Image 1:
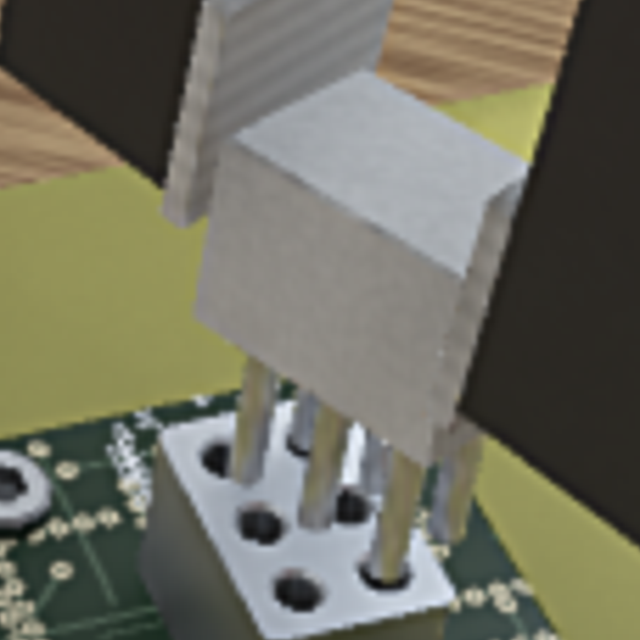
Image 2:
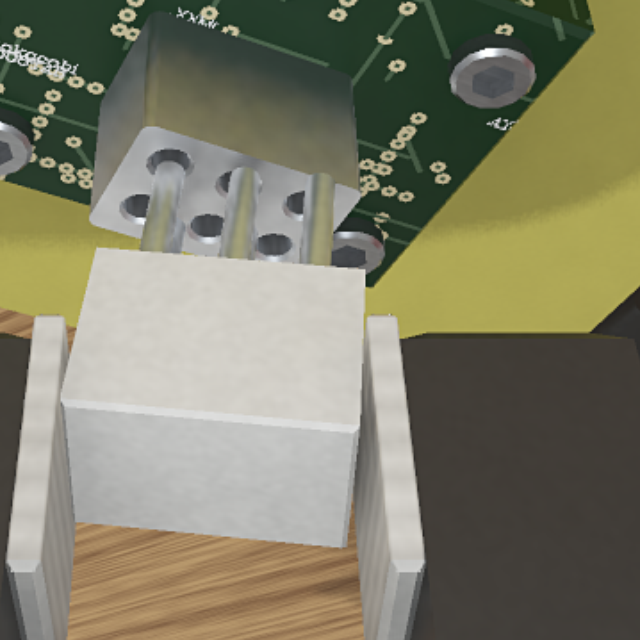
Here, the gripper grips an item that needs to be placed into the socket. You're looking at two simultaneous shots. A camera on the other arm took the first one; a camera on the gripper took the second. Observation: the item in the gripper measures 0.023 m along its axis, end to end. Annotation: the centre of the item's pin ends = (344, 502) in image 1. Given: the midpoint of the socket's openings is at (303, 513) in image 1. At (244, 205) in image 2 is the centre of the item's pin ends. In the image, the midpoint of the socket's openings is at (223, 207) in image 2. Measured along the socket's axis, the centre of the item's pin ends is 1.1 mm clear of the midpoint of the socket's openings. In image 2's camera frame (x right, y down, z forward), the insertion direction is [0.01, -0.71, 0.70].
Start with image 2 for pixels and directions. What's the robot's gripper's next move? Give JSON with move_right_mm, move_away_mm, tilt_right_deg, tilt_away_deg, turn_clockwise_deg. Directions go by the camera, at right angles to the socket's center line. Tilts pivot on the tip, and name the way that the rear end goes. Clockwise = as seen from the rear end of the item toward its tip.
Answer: {"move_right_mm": -1.4, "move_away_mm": 1.5, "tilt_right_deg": 5, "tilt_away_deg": 6, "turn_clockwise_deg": 24}
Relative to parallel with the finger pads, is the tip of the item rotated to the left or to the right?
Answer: Right
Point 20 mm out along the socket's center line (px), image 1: (359, 256)
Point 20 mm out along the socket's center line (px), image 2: (220, 464)
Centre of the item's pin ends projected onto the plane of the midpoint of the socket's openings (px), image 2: (244, 193)
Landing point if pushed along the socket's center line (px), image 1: (341, 515)
